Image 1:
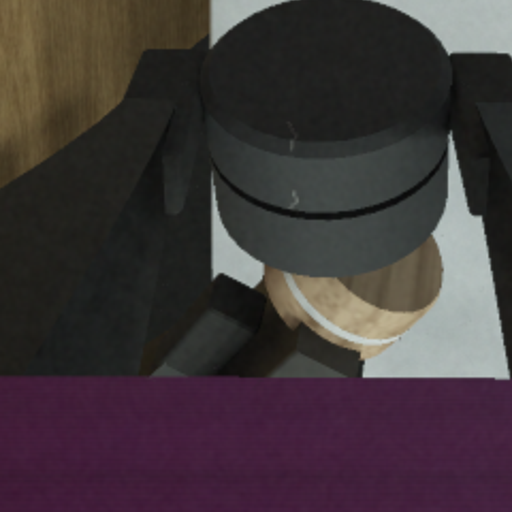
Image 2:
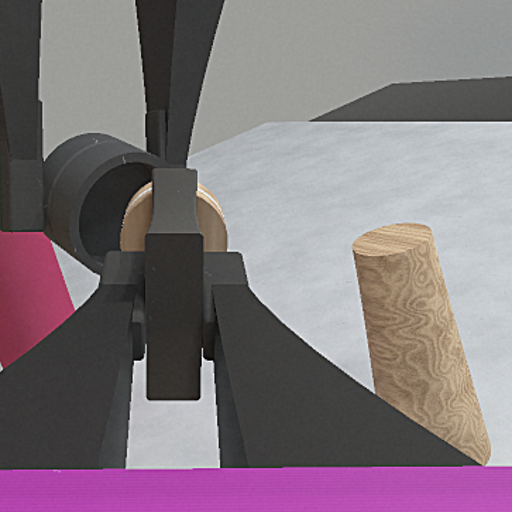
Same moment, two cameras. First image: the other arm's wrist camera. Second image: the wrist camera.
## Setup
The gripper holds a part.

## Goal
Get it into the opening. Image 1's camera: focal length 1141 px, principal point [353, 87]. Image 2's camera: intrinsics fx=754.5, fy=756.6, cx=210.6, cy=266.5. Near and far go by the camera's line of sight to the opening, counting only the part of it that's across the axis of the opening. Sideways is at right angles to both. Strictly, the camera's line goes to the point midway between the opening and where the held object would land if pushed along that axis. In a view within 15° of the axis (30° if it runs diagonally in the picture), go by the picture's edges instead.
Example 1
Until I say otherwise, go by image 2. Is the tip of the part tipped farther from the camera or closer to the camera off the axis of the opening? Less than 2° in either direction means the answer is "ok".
Farther
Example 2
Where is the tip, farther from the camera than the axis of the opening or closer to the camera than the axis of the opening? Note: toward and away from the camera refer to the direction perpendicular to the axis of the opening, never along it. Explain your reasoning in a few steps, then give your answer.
Image 2: tip at [174, 224], opening at [129, 217]
Image 1: tip at [378, 243], opening at [332, 188]
Let g be the gap along the axis, d the offset away from image 2's camera, and s the offset downward in image 2
s ≈ -4.1 mm
In image 2 it looks 10.6 mm out along the axis: 0.58 g + 0.82 d + 0.01 s = 10.6
In image 1 it looks 8.7 mm out along the axis: 0.7 g - 0.29 d - 0.65 s = 8.7
Solving: g = 10.8 mm, d = 5.3 mm
So: Farther
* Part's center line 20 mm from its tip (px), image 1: [312, 308]
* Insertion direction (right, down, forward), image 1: [-0.03, -0.76, -0.64]
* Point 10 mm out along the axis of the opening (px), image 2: [149, 229]
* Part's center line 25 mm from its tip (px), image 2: [174, 261]
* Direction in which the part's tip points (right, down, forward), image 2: [-0.04, -0.38, 0.92]
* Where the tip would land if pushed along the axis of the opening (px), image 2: [152, 211]
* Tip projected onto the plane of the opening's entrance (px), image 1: [377, 193]
